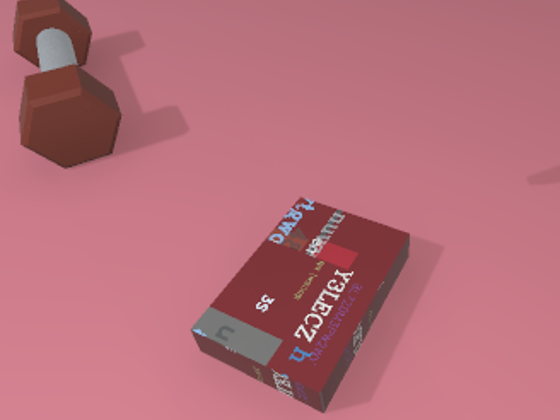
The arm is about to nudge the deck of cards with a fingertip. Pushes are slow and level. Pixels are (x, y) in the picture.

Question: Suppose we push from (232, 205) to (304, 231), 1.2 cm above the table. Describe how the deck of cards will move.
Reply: It slides, and turns clockwise by about 15° (seen from above).
